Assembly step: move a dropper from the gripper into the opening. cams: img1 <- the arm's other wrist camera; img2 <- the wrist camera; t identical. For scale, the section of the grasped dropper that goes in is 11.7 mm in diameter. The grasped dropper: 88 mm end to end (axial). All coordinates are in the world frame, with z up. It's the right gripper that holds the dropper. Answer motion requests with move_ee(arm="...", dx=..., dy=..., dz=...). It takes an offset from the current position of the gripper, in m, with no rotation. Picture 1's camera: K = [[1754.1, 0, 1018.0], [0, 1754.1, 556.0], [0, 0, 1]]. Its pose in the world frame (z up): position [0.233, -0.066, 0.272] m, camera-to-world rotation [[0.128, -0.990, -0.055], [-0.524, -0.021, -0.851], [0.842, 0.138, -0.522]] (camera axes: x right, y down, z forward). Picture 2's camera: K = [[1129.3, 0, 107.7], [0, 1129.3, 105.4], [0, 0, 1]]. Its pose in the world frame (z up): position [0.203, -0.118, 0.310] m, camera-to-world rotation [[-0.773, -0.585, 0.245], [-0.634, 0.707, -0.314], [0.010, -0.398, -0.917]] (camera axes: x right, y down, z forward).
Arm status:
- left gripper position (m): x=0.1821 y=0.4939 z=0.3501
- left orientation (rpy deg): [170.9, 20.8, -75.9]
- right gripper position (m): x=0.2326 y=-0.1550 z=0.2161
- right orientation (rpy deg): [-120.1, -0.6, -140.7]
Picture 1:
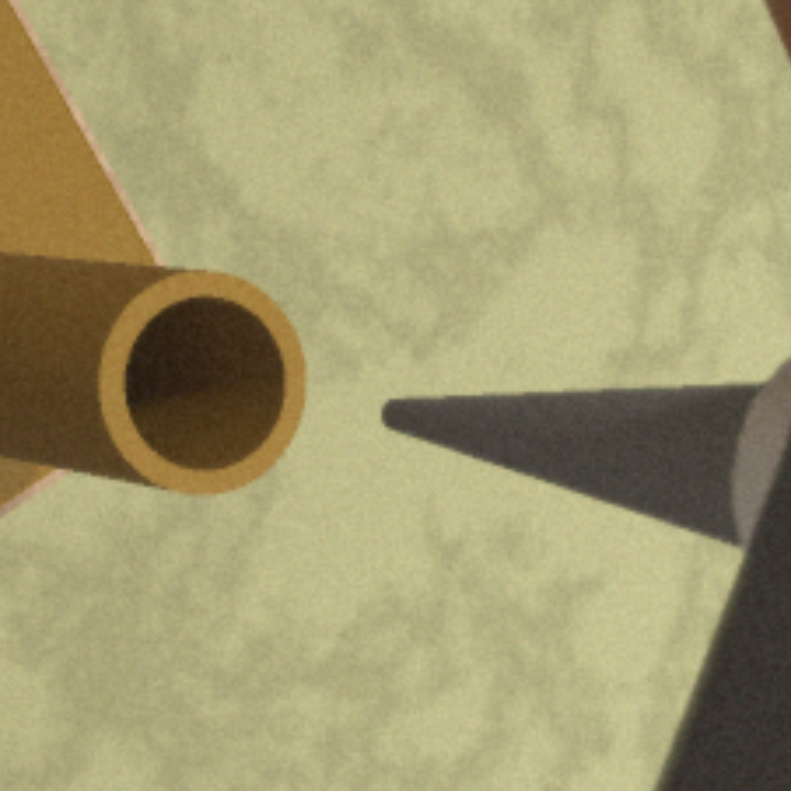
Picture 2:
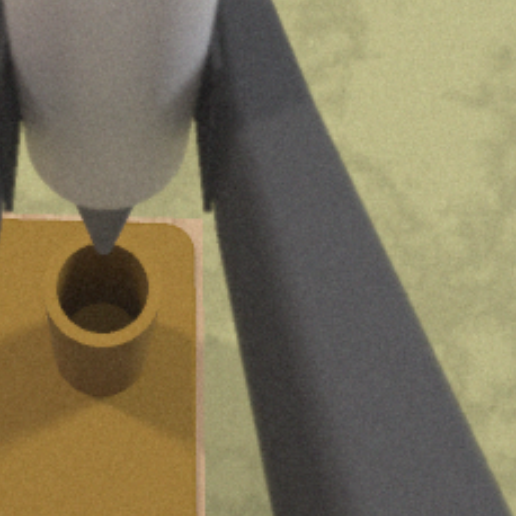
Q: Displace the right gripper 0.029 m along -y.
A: move_ee(arm="right", dx=0.0000, dy=-0.0290, dz=0.0000)

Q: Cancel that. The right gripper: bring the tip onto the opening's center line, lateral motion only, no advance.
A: move_ee(arm="right", dx=0.0002, dy=-0.0002, dz=0.0000)
